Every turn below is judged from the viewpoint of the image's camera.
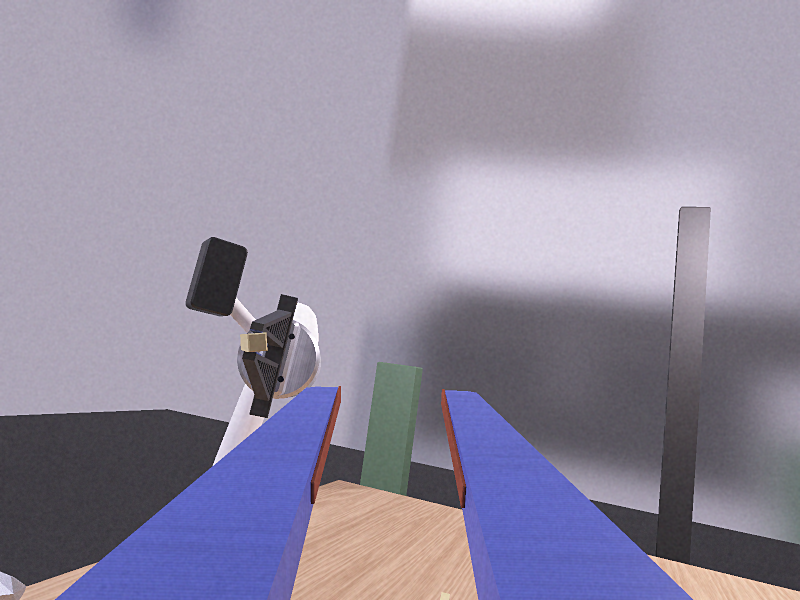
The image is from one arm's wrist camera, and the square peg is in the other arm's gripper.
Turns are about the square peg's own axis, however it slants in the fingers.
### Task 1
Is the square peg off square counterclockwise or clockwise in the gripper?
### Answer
counterclockwise
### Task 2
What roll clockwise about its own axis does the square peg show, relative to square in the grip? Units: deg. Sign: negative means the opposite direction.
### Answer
-18
